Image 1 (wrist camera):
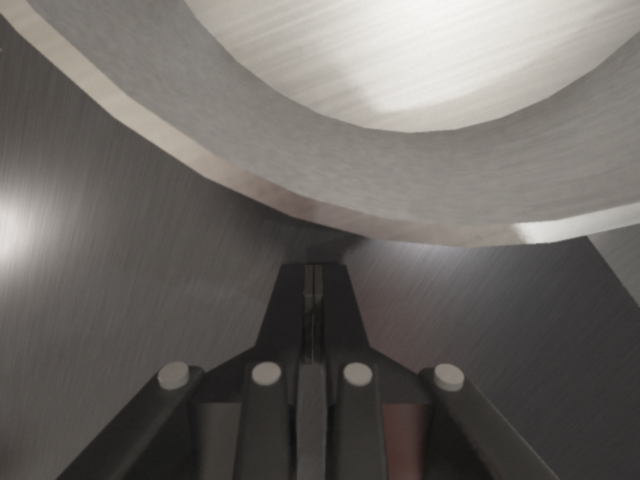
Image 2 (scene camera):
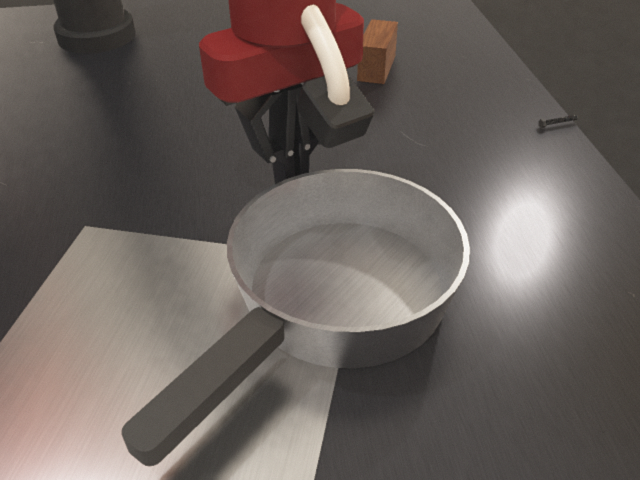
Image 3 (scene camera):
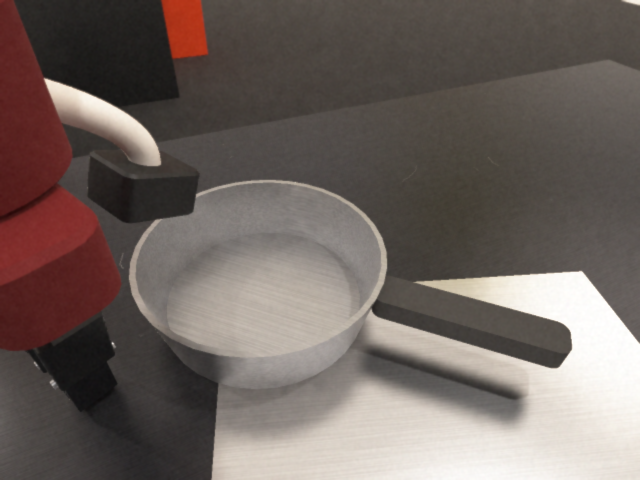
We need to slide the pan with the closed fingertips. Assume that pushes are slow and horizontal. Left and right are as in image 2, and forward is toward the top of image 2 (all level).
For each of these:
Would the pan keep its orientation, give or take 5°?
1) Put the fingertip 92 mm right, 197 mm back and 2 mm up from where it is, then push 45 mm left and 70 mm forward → Yes
